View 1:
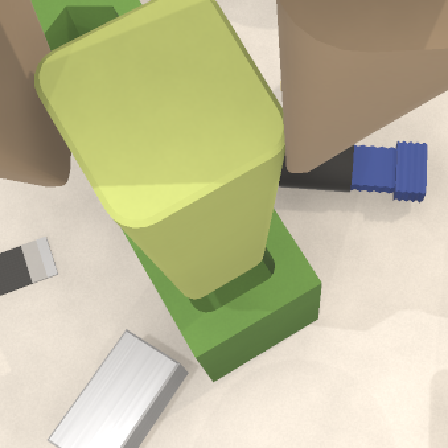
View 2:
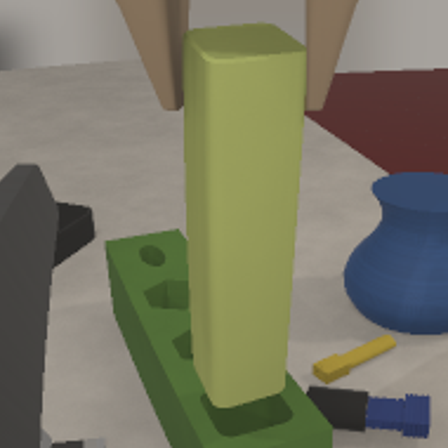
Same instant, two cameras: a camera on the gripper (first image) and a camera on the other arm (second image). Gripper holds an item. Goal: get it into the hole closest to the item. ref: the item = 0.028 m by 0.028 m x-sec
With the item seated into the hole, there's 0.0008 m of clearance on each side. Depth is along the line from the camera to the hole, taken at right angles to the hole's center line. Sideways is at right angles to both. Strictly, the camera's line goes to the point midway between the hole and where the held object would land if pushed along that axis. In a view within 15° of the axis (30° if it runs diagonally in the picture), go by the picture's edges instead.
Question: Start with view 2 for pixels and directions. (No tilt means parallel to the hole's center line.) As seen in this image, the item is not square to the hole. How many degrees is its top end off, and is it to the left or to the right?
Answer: 2 degrees, to the right
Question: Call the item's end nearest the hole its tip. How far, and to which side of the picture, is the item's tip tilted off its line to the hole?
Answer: 2° to the left
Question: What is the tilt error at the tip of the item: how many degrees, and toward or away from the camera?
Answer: 11° away from the camera
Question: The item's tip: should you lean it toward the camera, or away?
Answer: toward
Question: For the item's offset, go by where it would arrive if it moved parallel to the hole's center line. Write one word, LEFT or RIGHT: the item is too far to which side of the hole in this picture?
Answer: LEFT
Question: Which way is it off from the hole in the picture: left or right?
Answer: Left
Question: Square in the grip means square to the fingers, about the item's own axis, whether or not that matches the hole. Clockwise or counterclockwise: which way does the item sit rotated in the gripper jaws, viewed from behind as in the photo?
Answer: Counterclockwise
